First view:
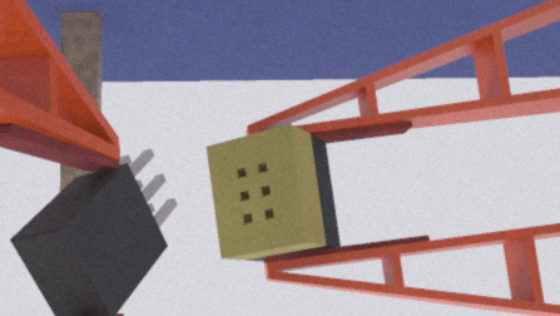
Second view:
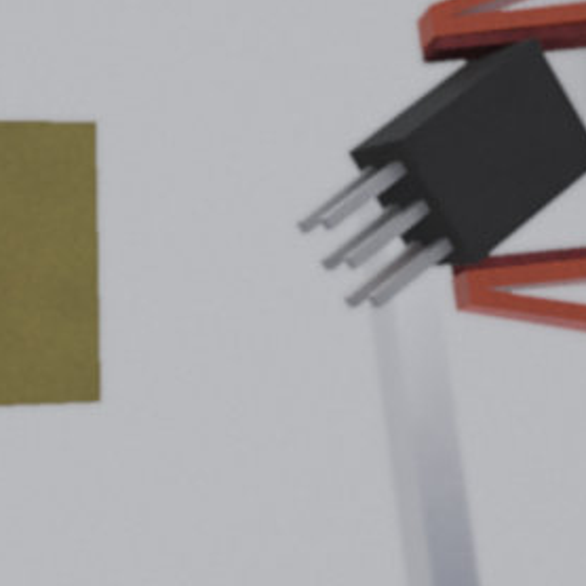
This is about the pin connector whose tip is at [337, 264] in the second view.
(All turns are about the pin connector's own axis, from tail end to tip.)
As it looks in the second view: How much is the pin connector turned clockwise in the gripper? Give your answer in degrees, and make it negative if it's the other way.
+9
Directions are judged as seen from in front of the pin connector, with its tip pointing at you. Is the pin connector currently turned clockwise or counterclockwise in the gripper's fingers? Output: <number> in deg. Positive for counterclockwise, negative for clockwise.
-9
